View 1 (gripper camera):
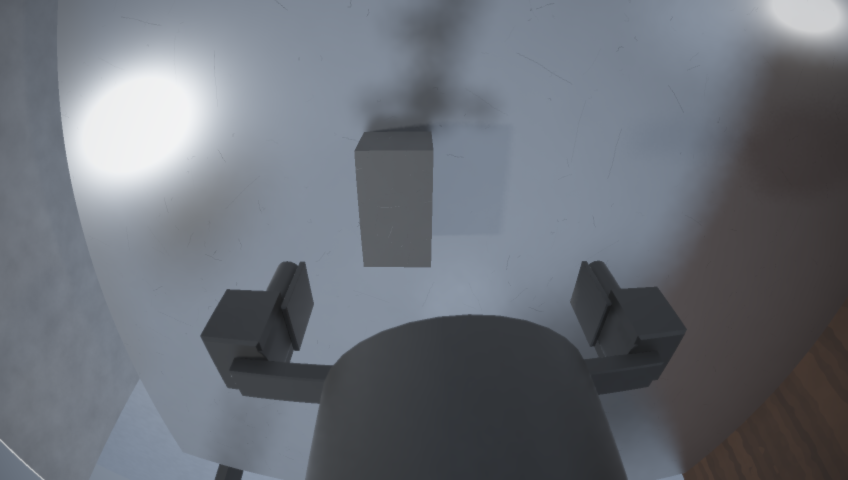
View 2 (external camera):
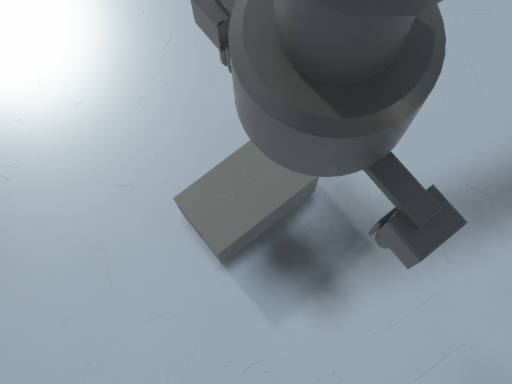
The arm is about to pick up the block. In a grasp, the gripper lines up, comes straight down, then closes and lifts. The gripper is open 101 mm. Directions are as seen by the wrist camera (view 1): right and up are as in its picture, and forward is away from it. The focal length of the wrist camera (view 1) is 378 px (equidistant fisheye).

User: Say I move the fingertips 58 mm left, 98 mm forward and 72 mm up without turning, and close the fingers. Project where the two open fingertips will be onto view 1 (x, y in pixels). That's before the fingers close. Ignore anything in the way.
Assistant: [273, 156] and [424, 152]

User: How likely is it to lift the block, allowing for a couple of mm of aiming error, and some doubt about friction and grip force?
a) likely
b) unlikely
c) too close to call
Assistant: b

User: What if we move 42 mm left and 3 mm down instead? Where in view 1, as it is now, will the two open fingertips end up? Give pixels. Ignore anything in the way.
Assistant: [215, 288] and [469, 293]

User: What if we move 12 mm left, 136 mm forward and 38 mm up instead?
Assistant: [348, 210] and [487, 210]
